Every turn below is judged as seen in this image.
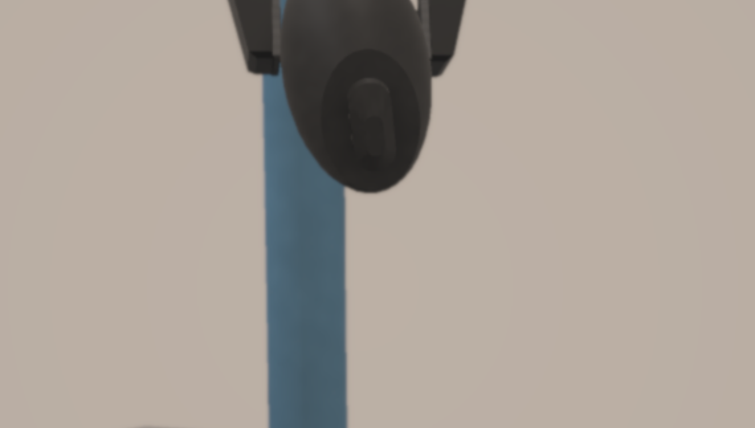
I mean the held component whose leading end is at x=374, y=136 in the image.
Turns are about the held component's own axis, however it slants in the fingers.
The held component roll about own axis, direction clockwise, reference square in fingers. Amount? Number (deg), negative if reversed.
-10.4

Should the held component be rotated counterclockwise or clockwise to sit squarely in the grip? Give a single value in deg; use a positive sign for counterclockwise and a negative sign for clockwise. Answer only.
-10.4
